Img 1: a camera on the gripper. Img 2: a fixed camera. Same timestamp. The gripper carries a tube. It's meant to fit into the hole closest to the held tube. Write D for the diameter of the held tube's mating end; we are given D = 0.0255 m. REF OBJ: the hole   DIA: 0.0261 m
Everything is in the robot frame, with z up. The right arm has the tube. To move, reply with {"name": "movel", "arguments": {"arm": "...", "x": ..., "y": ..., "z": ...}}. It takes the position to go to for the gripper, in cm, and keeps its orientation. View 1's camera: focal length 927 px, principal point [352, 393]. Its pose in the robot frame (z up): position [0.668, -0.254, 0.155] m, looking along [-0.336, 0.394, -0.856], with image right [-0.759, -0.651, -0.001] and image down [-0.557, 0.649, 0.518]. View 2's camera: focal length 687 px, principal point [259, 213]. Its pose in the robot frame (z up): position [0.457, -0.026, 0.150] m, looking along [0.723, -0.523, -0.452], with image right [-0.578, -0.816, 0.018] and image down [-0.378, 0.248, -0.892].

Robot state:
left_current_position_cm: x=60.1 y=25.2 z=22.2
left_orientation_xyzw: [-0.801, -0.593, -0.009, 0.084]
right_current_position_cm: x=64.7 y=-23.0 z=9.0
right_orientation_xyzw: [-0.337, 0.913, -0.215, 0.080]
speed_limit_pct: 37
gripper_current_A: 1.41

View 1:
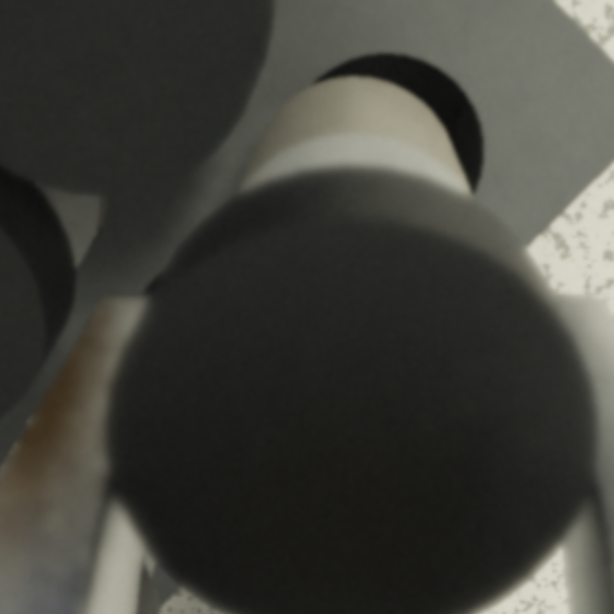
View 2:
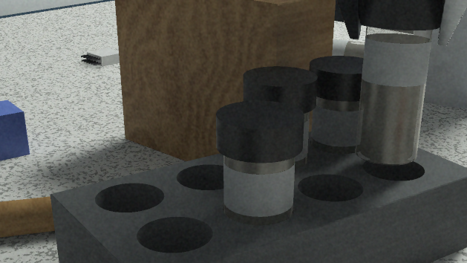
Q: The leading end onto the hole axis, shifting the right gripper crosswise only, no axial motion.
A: {"name": "movel", "arguments": {"arm": "right", "x": 64.5, "y": -23.4, "z": 9.0}}

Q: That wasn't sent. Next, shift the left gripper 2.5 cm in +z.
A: {"name": "movel", "arguments": {"arm": "left", "x": 60.1, "y": 25.2, "z": 24.7}}

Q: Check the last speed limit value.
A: 37%
